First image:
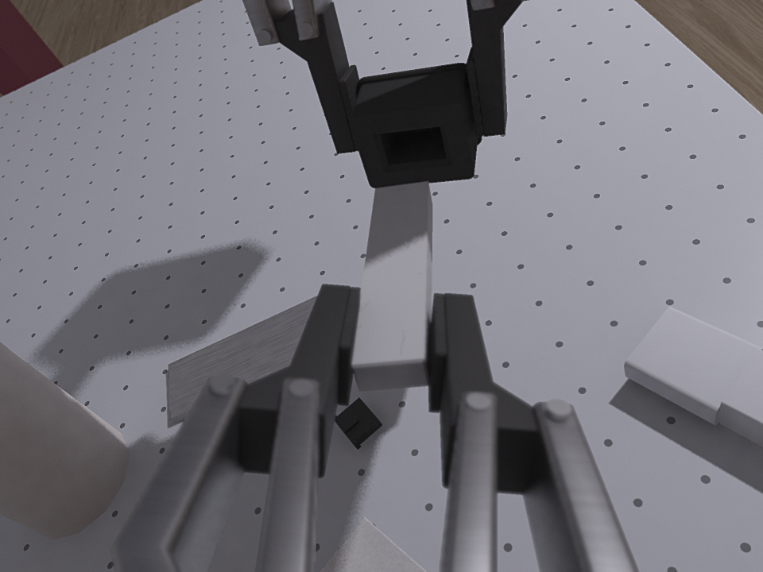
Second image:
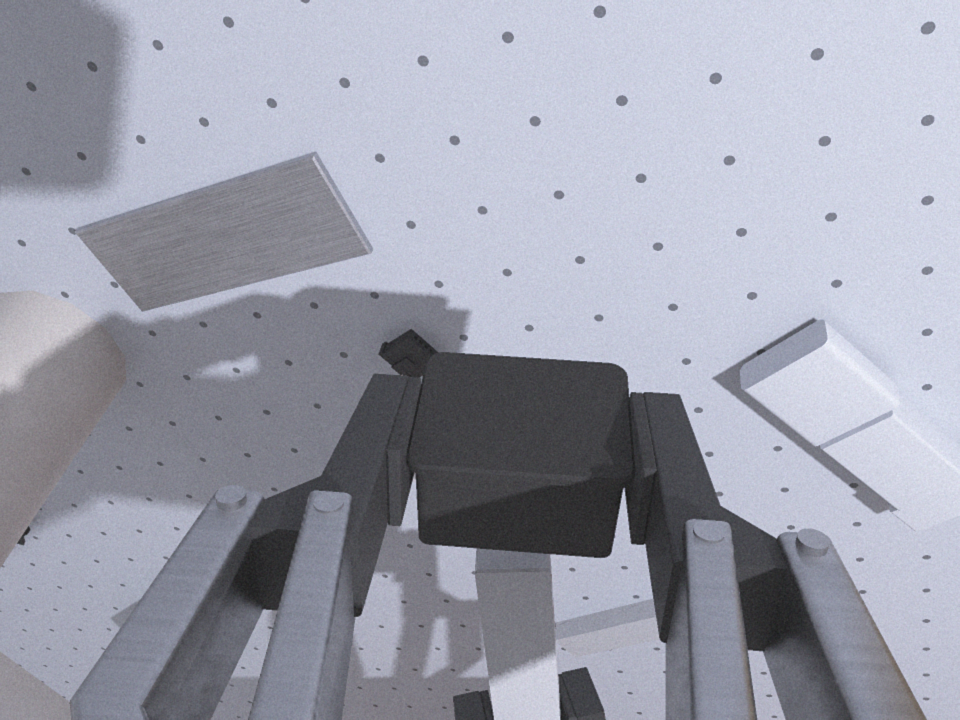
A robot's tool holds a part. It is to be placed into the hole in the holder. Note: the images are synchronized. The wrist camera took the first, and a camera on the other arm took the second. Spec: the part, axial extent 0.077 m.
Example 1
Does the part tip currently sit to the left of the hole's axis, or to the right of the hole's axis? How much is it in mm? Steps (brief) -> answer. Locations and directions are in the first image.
Tip at [404, 196], hole at [412, 149]
Gap along the axis ≈ 22.8 mm
Pushed straight in, it lands at [413, 153]
Its miss has a component of 1.1 px to the right
Scale that way ≈ 2.92 px/mm
Offset = 1.1 / 2.92 = 0.4 mm
=> Right, 0.4 mm

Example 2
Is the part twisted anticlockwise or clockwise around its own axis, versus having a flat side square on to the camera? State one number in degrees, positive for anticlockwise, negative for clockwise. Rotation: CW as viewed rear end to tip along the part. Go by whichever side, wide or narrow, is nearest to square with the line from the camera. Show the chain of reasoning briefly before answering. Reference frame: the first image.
Across its tip, its midline runs from [379, 199] to [429, 193]
Square to the camera, that would run from [379, 194] to [429, 198]
So it's rolled about 14° anticlockwise
=> +14

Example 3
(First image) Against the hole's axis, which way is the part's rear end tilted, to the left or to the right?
Right

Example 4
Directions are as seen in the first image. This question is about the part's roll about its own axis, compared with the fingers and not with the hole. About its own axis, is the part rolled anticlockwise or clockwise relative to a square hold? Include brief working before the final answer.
Across its tip, its midline runs from [379, 199] to [429, 193]
Square in the fingers, that would run from [379, 194] to [429, 198]
So it's rolled about 14° anticlockwise
=> Anticlockwise

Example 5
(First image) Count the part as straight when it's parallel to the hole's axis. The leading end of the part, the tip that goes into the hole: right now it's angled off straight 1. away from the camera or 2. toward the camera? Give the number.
1

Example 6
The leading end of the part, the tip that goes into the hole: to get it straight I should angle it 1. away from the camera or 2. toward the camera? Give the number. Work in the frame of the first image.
2

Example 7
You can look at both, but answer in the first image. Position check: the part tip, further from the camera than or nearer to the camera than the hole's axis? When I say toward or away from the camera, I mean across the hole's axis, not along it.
Further

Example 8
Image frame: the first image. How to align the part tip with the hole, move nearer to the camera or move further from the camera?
Nearer
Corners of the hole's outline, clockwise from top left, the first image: [378, 137], [439, 129], [446, 161], [387, 168]
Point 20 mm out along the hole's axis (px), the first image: [405, 186]
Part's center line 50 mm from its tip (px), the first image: [396, 299]
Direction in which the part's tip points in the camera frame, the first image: [0.07, -0.65, 0.76]
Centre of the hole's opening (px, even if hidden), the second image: [517, 494]
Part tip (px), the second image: [512, 555]
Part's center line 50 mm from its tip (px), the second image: [525, 691]
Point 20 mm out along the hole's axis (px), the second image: [513, 553]
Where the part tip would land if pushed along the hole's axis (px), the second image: [516, 487]

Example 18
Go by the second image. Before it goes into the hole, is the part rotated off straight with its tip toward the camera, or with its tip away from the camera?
It's rotated with its tip away from the camera.

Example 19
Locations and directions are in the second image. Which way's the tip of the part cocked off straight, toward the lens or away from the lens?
Away
